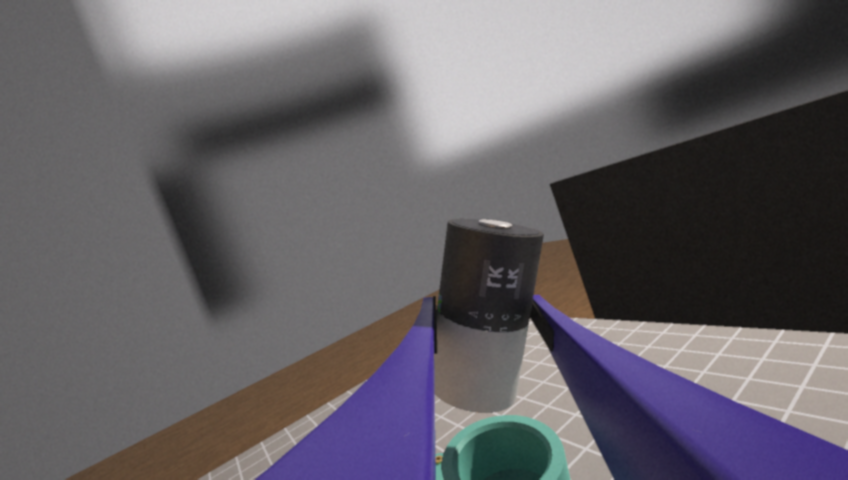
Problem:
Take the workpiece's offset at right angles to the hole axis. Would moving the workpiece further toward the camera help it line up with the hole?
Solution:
Yes

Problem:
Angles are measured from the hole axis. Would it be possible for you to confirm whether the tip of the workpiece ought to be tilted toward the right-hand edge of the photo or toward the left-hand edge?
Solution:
It ought to be tilted toward the right-hand edge.

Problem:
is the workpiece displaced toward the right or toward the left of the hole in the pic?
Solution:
toward the left

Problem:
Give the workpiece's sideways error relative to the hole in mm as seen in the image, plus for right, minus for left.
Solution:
-4.2 mm

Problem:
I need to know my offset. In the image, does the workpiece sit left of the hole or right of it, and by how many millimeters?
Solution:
Left of it, 4.2 mm
